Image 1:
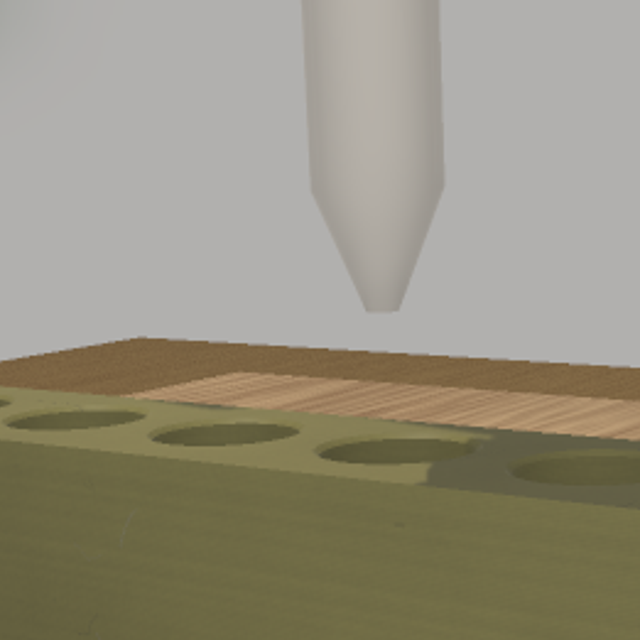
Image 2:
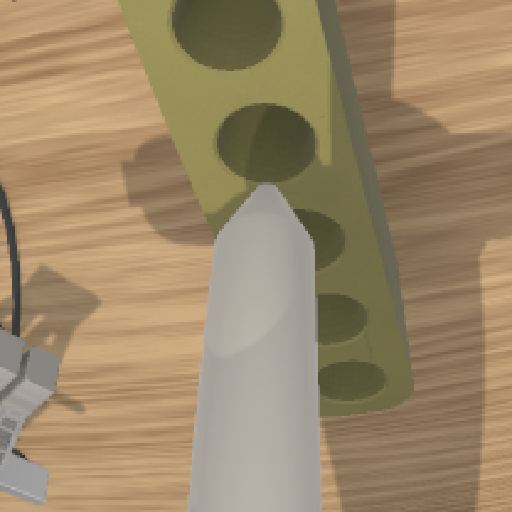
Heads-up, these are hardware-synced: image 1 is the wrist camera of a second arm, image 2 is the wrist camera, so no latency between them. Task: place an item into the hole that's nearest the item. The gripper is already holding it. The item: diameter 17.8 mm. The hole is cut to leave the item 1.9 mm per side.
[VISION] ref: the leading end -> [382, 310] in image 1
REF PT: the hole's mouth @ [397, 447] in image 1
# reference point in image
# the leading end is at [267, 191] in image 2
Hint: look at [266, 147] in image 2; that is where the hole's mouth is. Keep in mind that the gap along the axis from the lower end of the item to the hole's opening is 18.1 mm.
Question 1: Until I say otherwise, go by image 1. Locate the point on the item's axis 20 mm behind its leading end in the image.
[376, 157]

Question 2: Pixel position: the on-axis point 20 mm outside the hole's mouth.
[392, 298]

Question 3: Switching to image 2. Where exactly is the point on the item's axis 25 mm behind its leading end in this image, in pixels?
[262, 288]

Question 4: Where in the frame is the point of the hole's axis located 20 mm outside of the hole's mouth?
[262, 210]

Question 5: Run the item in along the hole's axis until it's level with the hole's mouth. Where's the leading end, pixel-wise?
[270, 135]

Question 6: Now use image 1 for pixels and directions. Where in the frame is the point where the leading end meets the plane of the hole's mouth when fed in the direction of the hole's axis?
[387, 444]

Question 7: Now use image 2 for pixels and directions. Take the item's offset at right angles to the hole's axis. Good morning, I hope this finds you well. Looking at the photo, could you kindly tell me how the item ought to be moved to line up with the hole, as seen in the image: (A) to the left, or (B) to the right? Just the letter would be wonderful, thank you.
A

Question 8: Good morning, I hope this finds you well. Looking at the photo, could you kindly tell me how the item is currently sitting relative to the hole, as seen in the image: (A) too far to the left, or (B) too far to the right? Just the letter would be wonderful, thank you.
B

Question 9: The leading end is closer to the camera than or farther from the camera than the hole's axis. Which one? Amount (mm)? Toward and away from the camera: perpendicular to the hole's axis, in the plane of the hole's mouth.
3 mm closer

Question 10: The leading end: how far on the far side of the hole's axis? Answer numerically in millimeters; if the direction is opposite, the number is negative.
-3

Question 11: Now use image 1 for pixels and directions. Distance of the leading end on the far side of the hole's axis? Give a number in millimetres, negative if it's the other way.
3
